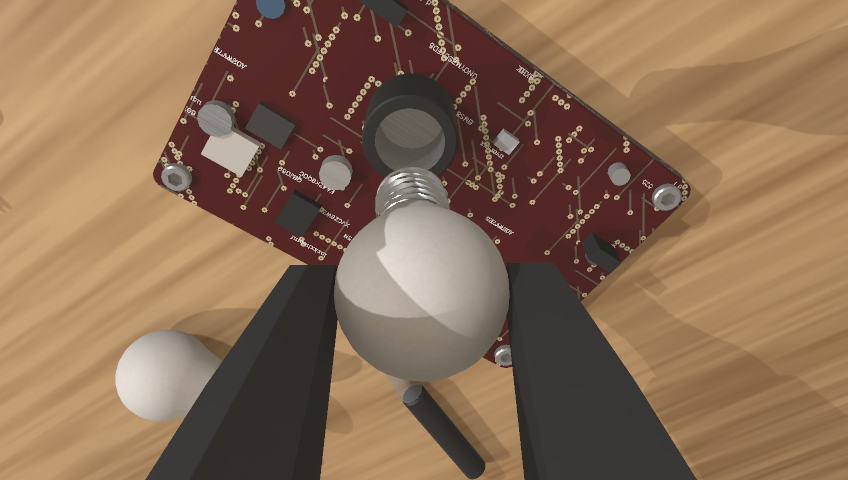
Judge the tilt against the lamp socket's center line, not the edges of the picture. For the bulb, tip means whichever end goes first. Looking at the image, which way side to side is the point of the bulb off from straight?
Left
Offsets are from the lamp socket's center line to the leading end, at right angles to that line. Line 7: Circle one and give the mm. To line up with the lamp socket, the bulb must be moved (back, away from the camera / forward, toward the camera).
Forward, toward the camera, 4.4 mm
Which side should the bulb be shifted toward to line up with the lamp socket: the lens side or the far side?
the lens side
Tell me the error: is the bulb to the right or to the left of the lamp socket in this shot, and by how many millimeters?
To the right, 0.9 millimeters
